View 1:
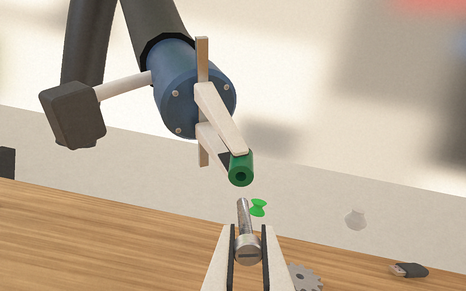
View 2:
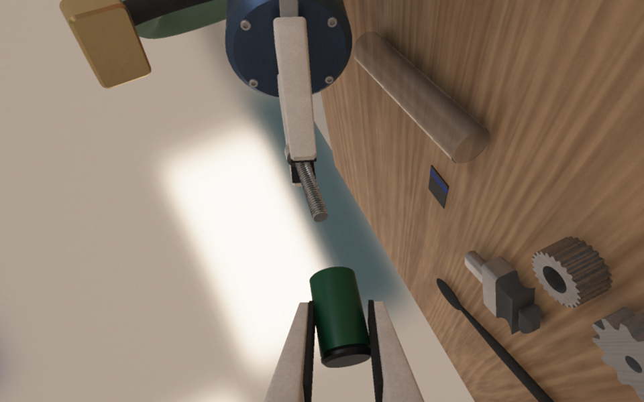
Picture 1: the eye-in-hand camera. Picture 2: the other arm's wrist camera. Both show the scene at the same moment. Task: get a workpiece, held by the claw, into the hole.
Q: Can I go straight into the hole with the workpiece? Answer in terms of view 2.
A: Not yet. Swing the workpiece's rear end 7° right and 4° towards the camera, pivoting on its tip. Move the workpiece 1.3 mm towards the camera. Then slide it straight in.
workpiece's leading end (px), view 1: [242, 202]
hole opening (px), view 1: [240, 176]
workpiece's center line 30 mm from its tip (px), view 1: [246, 240]
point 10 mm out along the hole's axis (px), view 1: [240, 186]
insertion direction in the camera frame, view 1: [0.05, -0.43, 0.90]
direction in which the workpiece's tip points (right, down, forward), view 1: [-0.03, -0.34, 0.94]
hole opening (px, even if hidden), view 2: [331, 276]
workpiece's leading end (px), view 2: [320, 217]
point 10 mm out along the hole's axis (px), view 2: [326, 249]
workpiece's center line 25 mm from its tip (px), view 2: [304, 170]
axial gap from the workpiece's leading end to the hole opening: 24.2 mm
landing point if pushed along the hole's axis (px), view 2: [331, 278]
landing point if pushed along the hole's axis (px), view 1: [243, 176]
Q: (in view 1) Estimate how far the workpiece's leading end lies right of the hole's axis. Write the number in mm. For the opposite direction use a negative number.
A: 1.3
